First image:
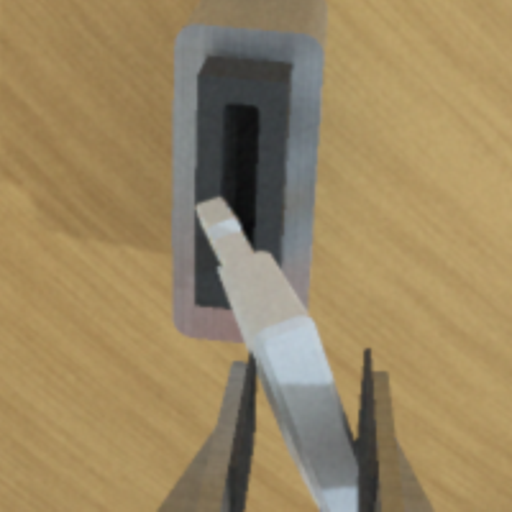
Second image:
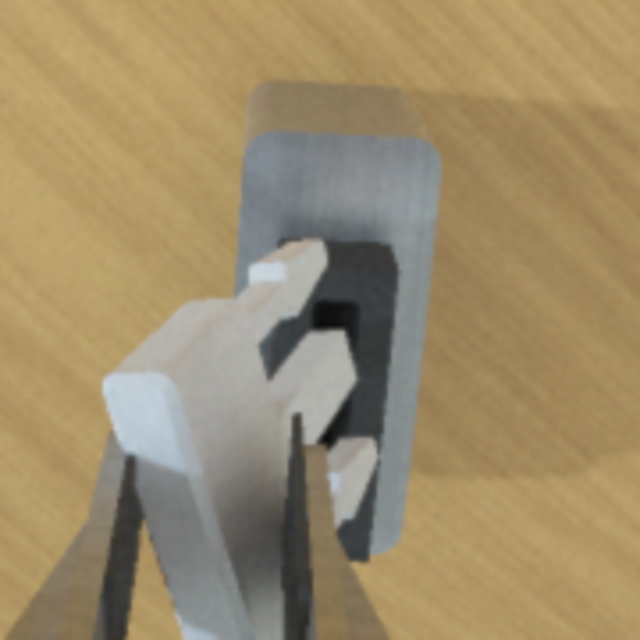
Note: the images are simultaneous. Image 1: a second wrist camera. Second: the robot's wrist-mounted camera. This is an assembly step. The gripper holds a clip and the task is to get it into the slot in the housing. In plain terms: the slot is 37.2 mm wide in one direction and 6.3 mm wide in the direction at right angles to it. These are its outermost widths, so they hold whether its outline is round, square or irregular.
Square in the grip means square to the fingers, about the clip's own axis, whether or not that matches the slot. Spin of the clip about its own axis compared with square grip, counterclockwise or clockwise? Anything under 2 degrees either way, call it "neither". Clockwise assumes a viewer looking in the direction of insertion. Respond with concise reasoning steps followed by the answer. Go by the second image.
Across its leading end, its midline runs from (315, 356) to (351, 353)
Square in the fingers, that would run from (315, 351) to (351, 358)
So it's rolled about 18° counterclockwise
So: counterclockwise
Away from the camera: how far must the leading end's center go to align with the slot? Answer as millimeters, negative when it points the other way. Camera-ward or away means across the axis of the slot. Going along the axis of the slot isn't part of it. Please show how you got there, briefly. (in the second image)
The second image: leading end at (333, 354), slot at (326, 423)
The first image: leading end at (235, 277), slot at (238, 202)
Let g be the gap along the axis, d the offset away from the second image's camera, and s the offset to the right in the second image
s ≈ 2.0 mm
In the second image it looks -8.9 mm out along the axis: 0.47 g + 0.88 d - 0.01 s = -8.9
In the first image it looks 13.3 mm out along the axis: 0.47 g - 0.82 d + 0.32 s = 13.3
Solving: g = 4.8 mm, d = -12.7 mm
So: 12.7
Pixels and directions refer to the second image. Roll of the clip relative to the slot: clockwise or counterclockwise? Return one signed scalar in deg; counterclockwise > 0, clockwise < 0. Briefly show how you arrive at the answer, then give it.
Across its leading end, its midline runs from (315, 356) to (351, 353)
Matched to the slot, that would run from (315, 351) to (351, 358)
So it's rolled about 18° counterclockwise
So: 18
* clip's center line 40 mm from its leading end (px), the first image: (307, 408)
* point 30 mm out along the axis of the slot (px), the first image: (215, 293)
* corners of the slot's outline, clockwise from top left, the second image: (312, 298), (361, 300), (338, 536), (292, 535)
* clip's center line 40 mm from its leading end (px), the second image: (213, 518)
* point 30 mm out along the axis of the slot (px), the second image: (340, 543)
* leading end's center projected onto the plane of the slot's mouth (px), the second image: (331, 339)
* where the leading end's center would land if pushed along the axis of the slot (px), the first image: (238, 263)
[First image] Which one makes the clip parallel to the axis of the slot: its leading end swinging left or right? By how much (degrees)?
right, 19 degrees
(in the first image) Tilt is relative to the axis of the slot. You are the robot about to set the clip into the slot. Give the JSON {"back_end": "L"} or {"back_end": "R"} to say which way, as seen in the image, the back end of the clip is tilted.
{"back_end": "R"}
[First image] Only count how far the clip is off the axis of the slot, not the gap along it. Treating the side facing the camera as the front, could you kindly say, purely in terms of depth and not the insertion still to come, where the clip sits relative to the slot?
Behind it
